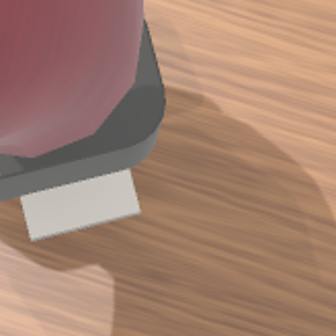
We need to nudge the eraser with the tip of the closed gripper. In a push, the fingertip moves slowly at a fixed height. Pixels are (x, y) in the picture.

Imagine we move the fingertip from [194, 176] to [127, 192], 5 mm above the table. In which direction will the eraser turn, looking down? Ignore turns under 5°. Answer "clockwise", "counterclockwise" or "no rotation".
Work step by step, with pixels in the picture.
In the picture, it goes mostly left.
The center of mass is at [80, 204].
The push's line passes through the center of mass.
Pushing left, through the center of mass, slides it with almost no turn.
Answer: no rotation
